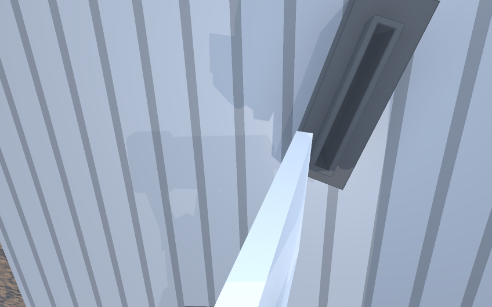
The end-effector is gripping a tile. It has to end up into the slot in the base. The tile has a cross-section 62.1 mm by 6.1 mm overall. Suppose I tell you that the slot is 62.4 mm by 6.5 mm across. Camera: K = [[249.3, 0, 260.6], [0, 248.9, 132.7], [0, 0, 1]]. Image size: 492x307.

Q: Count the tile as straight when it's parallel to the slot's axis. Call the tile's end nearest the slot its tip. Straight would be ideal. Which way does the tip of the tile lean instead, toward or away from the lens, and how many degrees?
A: Toward the lens, 6°
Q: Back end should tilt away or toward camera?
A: toward
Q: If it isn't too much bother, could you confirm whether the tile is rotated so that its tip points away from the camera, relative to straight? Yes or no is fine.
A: No
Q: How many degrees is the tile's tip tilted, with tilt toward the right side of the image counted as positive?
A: 7°
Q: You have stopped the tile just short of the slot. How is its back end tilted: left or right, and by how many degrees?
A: Left, 7°
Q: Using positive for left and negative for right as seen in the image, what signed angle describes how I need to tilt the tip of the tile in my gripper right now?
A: 7°
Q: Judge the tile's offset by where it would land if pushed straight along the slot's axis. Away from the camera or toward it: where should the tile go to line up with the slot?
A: Toward it
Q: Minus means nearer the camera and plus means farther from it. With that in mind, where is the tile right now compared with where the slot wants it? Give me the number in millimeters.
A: +34.9 mm
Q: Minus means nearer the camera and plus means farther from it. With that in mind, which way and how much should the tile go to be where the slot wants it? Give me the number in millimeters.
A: -34.9 mm
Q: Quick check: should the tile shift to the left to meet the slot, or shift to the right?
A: It should shift to the right.
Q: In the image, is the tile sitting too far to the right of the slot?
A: No
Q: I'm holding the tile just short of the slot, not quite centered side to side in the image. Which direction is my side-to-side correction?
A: Rightward.
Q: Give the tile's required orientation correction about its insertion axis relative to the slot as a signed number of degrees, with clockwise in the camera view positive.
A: 15°
